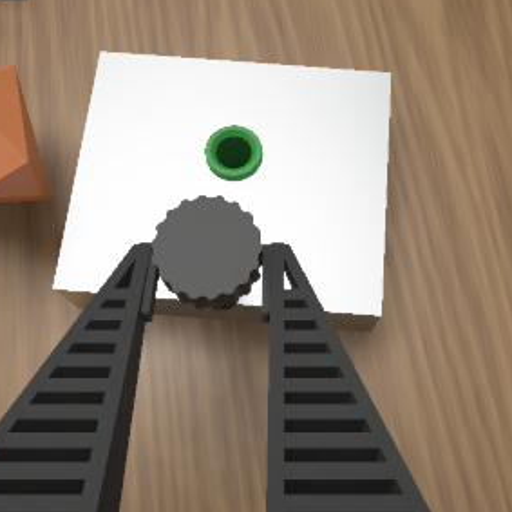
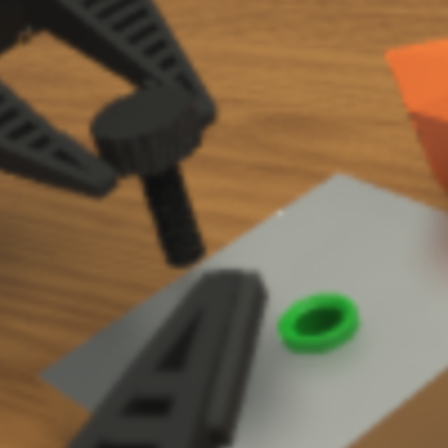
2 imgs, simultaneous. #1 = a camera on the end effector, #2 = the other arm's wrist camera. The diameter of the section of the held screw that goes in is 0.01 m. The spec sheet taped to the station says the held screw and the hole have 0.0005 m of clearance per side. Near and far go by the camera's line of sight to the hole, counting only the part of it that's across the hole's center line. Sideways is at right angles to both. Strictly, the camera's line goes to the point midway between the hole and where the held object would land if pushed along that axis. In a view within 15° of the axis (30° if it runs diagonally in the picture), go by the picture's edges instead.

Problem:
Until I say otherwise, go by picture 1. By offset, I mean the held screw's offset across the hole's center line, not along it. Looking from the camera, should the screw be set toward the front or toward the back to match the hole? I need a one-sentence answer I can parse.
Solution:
It should be set toward the back.
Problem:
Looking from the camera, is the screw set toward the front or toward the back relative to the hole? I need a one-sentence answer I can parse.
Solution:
It is set toward the front.
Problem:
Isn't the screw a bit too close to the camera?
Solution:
Yes
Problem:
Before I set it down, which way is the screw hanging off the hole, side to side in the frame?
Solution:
Left
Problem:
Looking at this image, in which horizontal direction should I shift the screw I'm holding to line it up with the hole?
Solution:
To the right.
